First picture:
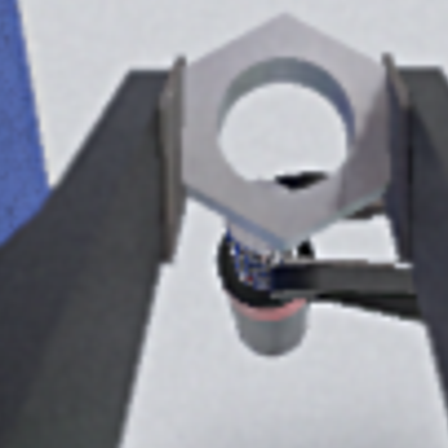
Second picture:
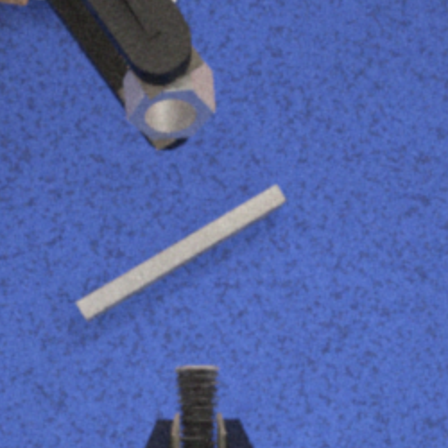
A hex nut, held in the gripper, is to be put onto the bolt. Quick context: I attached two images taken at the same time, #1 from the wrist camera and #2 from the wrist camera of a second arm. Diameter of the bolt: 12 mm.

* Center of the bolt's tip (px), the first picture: (260,214)
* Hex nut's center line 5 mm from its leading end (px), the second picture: (169,96)
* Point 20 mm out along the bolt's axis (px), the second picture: (196,289)
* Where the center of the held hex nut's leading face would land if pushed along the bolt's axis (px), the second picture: (173,366)
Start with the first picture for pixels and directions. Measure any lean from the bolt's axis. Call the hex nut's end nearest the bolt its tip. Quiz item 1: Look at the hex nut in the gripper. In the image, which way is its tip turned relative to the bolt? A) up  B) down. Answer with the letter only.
A
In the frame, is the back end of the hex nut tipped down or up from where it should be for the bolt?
down
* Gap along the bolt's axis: 62.3 mm
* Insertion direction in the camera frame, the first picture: [0.04, 0.35, 0.94]
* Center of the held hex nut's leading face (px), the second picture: (170,116)
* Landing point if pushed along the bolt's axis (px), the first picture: (284,252)
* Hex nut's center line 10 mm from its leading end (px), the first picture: (285,123)
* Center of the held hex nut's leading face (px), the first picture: (283,144)
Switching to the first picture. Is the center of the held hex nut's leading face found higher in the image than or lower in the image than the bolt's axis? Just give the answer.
Lower
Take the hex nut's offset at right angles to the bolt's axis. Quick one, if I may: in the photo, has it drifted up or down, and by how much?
Down, 5.9 mm
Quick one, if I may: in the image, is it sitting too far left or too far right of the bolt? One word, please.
right
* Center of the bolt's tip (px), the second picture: (196,367)
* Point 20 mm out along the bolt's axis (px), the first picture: (257,184)
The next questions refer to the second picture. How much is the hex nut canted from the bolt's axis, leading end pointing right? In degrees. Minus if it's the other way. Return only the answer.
3.8
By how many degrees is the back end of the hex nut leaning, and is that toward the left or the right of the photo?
3.8°, toward the left.
